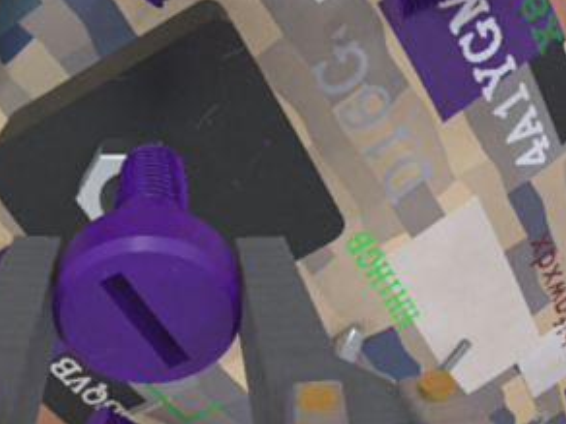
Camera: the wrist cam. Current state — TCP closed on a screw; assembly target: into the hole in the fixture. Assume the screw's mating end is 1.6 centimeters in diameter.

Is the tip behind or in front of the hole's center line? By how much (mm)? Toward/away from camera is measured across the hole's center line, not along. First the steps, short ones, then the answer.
Tip at (152, 172), hole at (130, 200)
Gap along the axis ≈ 13.6 mm
Pushed straight in, it lands at (153, 151)
Its miss has a component of 50.7 px toward the viewer
Scale that way ≈ 3.43 px/mm
Offset = 50.7 / 3.43 = 14.8 mm
Final answer: 14.8 mm in front

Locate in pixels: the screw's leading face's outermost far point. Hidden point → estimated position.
(150, 199)

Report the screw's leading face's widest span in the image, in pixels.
61

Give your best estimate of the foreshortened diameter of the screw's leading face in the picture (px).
54

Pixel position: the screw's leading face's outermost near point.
(154, 145)

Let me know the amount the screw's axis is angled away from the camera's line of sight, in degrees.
25

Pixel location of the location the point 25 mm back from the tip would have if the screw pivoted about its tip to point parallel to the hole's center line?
(150, 224)
